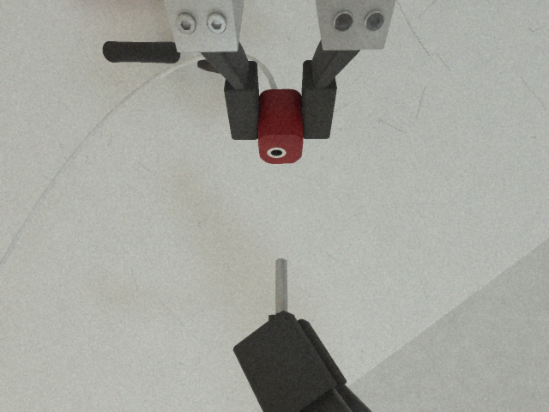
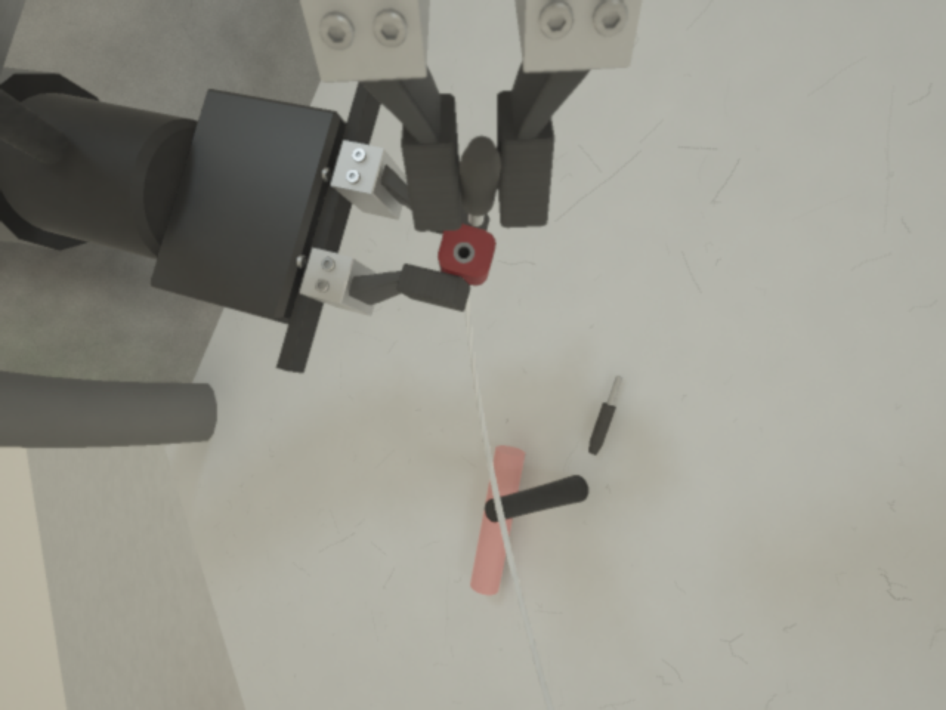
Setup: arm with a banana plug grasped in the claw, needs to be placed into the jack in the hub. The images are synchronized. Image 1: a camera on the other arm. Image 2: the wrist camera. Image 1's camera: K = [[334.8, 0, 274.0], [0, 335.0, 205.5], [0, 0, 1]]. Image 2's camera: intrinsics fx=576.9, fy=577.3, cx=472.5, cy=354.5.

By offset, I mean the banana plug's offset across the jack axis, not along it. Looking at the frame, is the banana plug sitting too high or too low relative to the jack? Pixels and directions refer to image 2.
Too high
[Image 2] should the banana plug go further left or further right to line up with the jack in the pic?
further left
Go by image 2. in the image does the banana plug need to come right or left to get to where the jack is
left
